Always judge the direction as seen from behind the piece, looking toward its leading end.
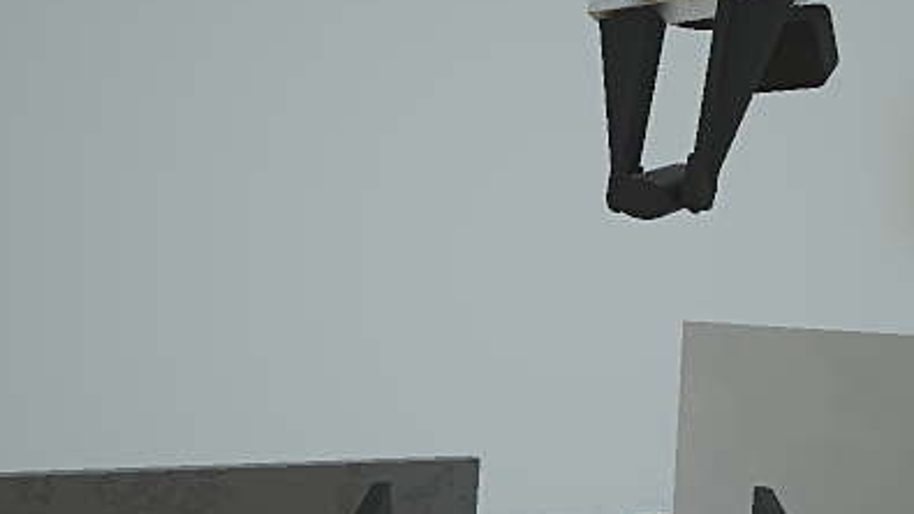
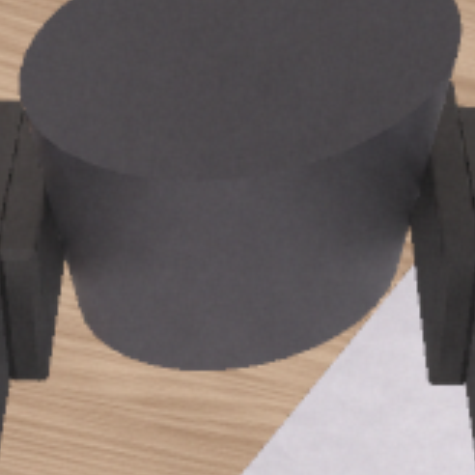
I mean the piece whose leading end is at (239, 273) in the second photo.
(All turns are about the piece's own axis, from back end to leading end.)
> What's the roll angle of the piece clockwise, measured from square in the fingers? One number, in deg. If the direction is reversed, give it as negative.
-13
